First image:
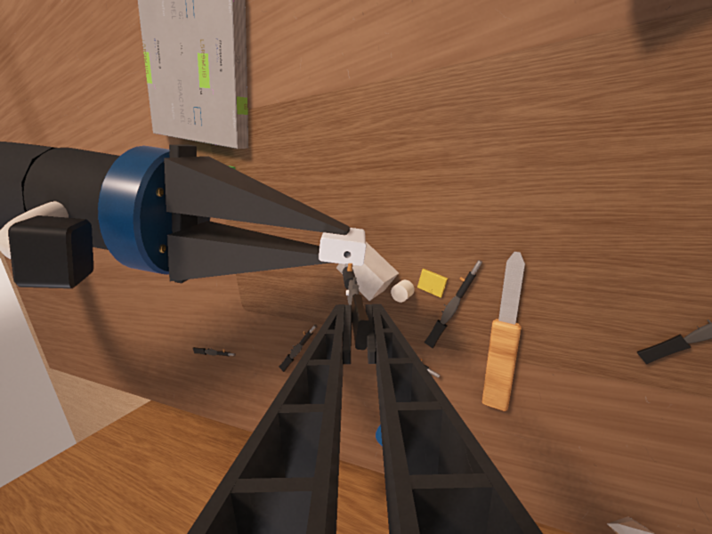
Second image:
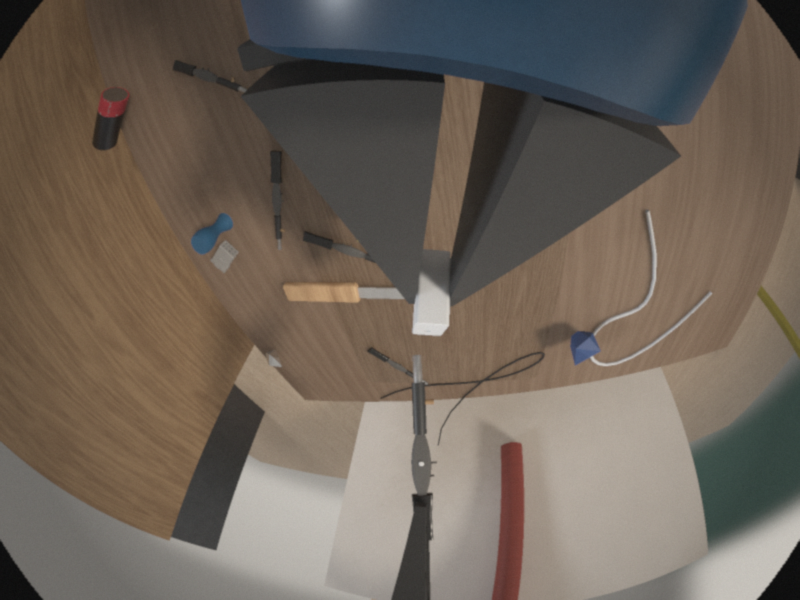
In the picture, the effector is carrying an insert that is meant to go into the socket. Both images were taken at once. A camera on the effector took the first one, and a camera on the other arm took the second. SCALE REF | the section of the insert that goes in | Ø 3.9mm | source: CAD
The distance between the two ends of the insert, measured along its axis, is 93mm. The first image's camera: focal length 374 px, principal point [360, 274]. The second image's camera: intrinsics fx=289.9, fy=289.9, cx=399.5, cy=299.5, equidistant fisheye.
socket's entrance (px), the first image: [347, 254]
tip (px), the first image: [346, 266]
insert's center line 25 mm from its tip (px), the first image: [349, 278]
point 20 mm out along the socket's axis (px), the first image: [346, 266]
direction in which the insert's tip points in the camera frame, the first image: [-0.09, -0.25, 0.97]
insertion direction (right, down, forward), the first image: [-0.01, -0.35, 0.94]
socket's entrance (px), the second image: [426, 331]
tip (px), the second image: [416, 355]
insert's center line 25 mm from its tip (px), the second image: [419, 411]
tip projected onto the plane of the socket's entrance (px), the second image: [418, 330]
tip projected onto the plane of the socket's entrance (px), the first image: [347, 260]
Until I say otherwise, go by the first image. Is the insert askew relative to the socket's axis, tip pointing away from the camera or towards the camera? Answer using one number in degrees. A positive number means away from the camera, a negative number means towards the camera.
6
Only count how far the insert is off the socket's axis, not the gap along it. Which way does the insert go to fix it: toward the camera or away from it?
Toward the camera, 3.4 mm.
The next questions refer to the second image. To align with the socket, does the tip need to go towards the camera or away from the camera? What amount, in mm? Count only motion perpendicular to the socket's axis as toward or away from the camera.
0.2 mm towards
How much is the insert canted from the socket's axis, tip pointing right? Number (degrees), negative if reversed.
-6
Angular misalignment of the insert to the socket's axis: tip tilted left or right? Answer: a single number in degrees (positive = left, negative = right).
6
